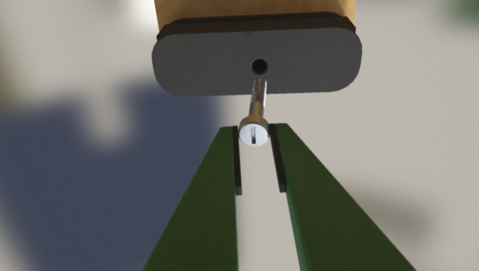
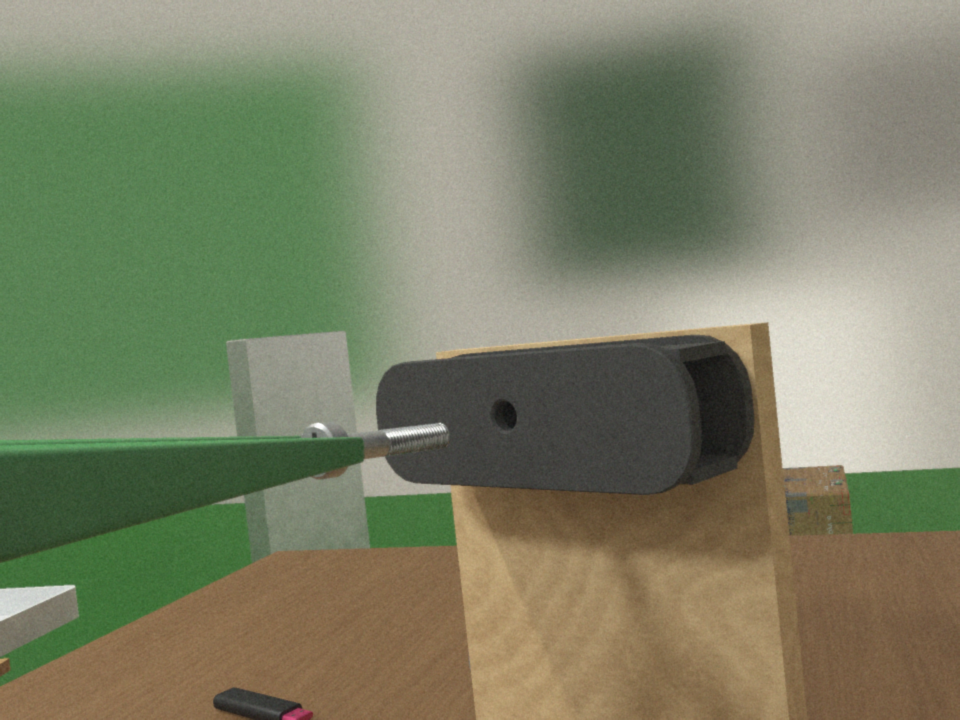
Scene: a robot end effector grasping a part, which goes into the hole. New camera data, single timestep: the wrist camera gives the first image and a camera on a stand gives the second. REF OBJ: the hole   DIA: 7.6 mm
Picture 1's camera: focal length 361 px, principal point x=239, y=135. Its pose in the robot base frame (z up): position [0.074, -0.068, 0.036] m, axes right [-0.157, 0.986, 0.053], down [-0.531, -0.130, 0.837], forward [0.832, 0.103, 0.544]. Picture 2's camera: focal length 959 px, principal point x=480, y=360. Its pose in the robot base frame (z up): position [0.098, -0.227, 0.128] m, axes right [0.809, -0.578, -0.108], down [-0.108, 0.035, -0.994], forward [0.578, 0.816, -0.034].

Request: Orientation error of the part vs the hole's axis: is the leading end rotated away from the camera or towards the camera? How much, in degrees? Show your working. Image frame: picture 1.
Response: Leading end at x=260, y=83
30 mm back along its center line: x=255, y=122
If it were straight, that would be at x=261, y=117
The difference has a component of 4.9 px away from the camera
At about 2.3 px/mm, that's 4.9 / 2.3 = 2.1 mm
Its tail end leans asin(2.1 / 30) = 4° that way, so its leading end points towards the camera
Answer: Towards, 4°
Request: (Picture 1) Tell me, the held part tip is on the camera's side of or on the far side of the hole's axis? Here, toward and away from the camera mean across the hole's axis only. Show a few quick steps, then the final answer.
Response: Picture 1: leading end at x=260, y=83, hole at x=259, y=66
Picture 2: leading end at x=441, y=435, hole at x=503, y=416
Let g be the gap along the axis, d the offset away from picture 1's camera, and s the offset to the right in picture 1
s ≈ 0.0 mm
In picture 1 it looks 7.1 mm out along the axis: 0.38 g + 0.92 d = 7.1
In picture 2 it looks 15.2 mm out along the axis: 0.68 g - 0.09 d + 0.73 s = 15.2
Solving: g = 22.2 mm, d = -1.4 mm
Answer: Camera's side
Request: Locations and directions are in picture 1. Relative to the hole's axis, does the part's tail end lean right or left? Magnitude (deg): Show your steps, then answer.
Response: Leading end at x=260, y=83
30 mm back along its center line: x=255, y=122
If it were straight, that would be at x=261, y=117
The difference has a component of 6.3 px left
At about 2.68 px/mm, that's 6.3 / 2.68 = 2.4 mm
Its tail end leans asin(2.4 / 30) = 5° that way, so its leading end points right
Answer: Left, 5°
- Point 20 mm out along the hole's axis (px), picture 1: x=260, y=83
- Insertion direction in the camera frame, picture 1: [0.03, -0.55, 0.84]
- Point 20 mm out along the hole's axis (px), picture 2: x=446, y=428
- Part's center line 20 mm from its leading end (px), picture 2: x=379, y=443
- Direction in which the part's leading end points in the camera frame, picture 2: [0.63, -0.02, 0.77]
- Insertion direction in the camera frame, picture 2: [0.69, -0.10, 0.72]
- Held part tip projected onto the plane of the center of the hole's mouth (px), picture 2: x=504, y=422
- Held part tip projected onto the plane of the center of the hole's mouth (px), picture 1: x=259, y=64
